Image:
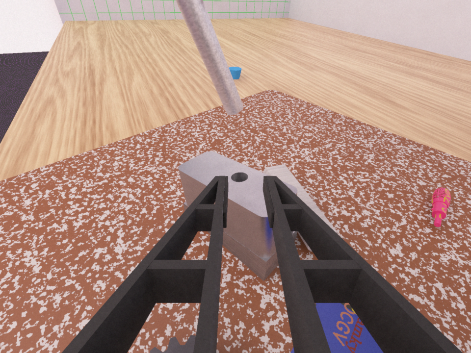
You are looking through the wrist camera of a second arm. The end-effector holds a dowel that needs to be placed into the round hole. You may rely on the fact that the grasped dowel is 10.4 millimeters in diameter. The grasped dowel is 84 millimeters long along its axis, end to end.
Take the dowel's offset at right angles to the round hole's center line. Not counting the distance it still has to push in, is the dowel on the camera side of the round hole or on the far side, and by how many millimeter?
On the far side, 9.5 mm.
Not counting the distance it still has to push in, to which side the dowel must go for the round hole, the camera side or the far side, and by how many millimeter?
To the camera side, 9.5 mm.
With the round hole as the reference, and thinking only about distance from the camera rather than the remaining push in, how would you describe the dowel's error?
Further from the camera than the target
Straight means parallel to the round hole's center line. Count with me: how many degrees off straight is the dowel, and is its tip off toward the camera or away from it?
13 degrees, away from the camera.
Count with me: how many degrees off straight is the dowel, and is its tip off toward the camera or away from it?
13 degrees, away from the camera.
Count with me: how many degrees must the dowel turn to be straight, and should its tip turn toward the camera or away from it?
13 degrees, toward the camera.
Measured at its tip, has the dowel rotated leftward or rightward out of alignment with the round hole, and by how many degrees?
Rightward, 17°
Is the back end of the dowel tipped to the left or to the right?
left
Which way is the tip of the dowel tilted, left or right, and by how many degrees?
Right, 17 degrees
